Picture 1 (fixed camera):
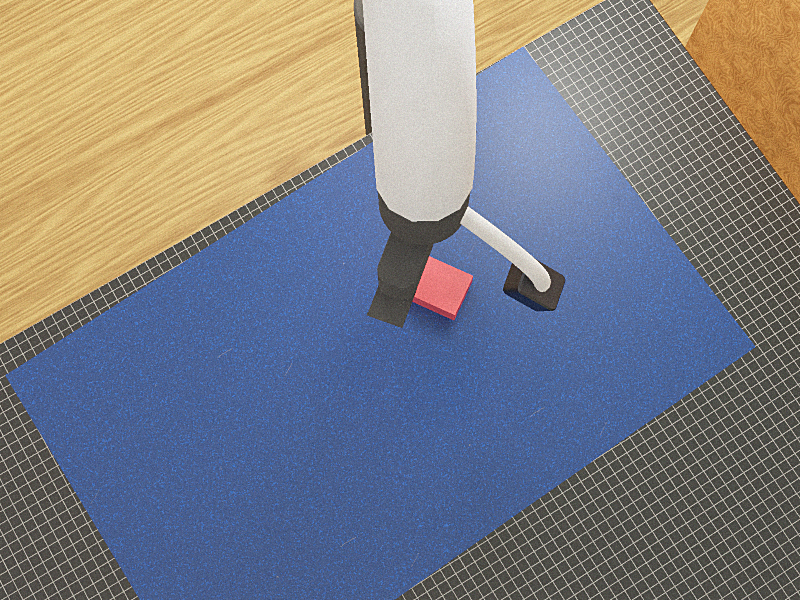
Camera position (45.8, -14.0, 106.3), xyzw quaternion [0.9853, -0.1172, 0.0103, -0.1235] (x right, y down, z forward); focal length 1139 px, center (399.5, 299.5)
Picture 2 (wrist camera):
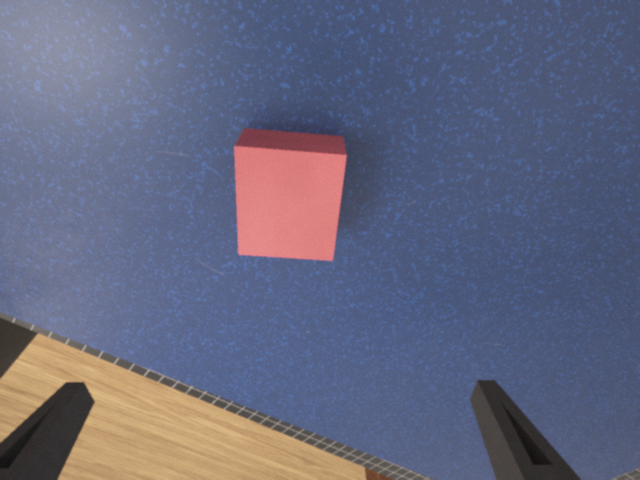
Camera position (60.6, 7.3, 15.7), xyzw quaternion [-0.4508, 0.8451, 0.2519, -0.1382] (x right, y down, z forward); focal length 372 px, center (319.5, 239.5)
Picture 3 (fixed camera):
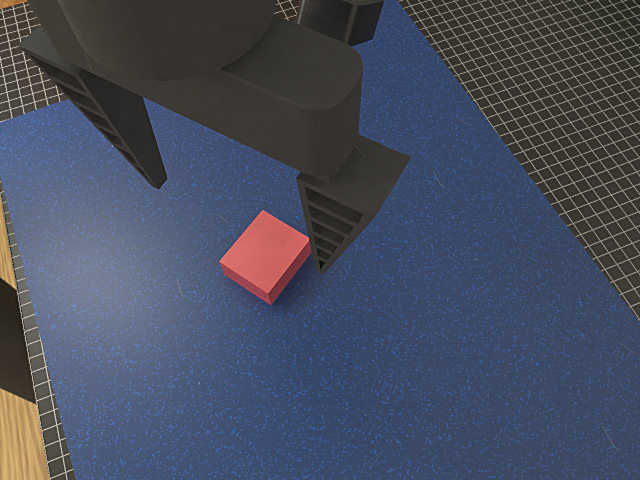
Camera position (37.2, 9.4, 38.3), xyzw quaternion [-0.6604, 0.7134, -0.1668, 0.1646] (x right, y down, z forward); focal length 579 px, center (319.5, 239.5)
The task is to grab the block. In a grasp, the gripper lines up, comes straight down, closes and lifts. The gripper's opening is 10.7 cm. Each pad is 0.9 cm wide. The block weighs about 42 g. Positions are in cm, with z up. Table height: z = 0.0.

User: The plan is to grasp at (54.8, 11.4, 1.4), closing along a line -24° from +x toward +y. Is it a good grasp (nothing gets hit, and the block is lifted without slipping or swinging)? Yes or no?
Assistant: Yes
